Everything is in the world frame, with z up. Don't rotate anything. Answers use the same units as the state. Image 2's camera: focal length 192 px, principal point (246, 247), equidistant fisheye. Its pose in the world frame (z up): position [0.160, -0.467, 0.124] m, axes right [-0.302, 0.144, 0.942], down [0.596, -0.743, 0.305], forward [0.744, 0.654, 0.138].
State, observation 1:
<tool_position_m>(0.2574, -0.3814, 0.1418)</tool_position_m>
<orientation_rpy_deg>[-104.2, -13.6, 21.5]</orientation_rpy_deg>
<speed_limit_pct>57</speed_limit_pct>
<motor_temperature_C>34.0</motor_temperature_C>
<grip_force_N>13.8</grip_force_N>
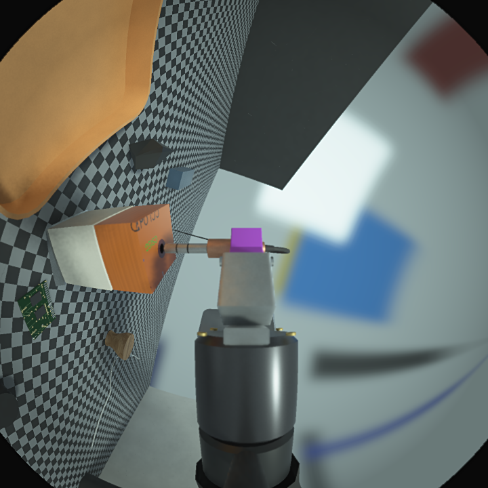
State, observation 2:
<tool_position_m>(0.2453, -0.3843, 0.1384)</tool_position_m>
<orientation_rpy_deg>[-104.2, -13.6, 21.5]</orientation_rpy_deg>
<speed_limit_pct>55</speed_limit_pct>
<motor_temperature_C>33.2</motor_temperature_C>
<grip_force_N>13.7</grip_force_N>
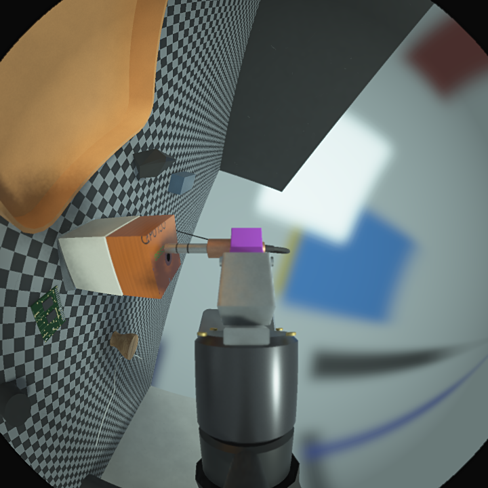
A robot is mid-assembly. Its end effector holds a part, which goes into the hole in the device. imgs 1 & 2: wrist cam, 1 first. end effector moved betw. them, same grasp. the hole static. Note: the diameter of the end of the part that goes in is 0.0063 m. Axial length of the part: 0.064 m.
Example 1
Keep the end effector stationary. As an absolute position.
(0.2453, -0.3843, 0.1384)
